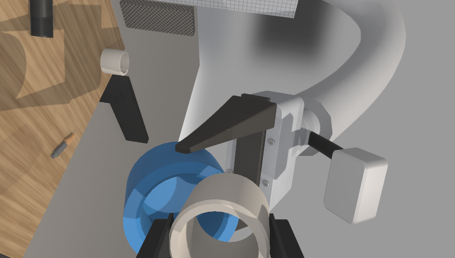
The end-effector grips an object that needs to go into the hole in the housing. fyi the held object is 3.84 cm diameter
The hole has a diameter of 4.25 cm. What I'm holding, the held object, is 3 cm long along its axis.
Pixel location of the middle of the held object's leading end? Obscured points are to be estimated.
(227, 212)
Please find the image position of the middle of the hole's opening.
(184, 216)
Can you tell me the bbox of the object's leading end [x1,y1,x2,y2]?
[187, 172, 269, 249]
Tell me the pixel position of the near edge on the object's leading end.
(215, 173)
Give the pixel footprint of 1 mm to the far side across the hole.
1.8
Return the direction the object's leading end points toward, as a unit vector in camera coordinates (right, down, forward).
[0.12, -0.19, 0.97]
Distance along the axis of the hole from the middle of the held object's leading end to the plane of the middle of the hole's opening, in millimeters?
14.2 mm
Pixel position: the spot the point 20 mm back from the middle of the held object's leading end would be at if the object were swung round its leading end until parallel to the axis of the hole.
(240, 236)
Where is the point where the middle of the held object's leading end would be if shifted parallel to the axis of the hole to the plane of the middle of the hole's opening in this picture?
(220, 198)
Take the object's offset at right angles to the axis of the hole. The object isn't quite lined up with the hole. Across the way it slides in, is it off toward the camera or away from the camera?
toward
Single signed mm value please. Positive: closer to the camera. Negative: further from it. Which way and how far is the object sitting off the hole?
1.5
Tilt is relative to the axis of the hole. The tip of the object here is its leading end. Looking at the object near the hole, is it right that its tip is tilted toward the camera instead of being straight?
No
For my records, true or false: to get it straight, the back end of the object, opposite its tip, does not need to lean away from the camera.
False
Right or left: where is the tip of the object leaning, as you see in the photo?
right
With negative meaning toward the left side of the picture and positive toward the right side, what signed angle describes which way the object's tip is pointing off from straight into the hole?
+20.0°
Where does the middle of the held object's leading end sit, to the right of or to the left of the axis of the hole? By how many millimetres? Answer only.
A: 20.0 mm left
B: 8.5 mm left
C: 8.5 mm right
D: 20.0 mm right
D
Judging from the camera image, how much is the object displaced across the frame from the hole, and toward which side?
20.0 mm toward the right
